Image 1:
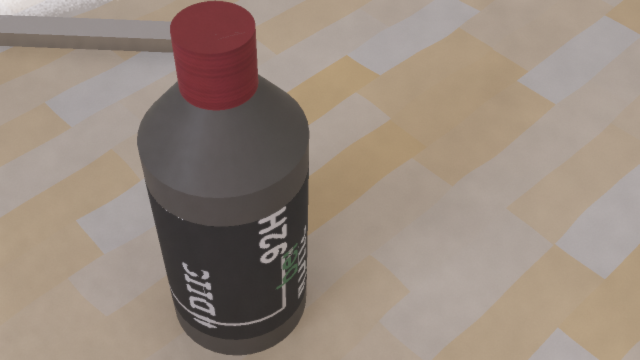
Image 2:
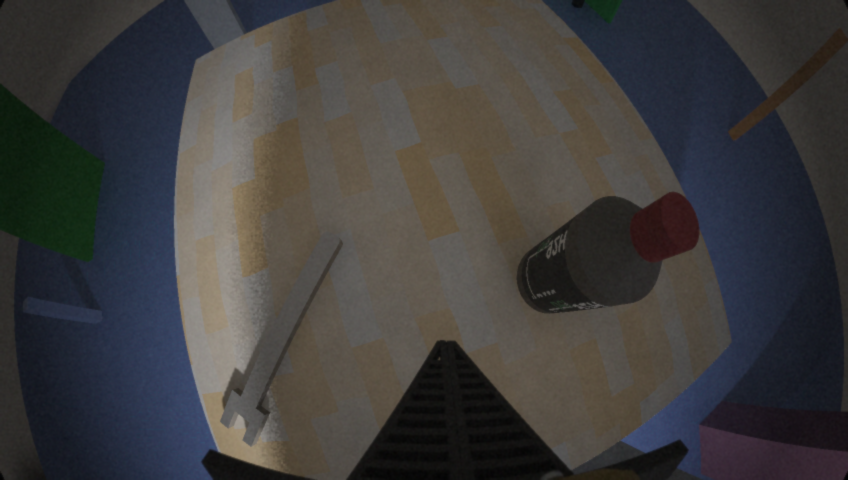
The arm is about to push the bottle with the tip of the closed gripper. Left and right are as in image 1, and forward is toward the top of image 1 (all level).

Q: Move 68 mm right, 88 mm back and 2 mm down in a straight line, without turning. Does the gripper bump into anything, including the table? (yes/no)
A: yes
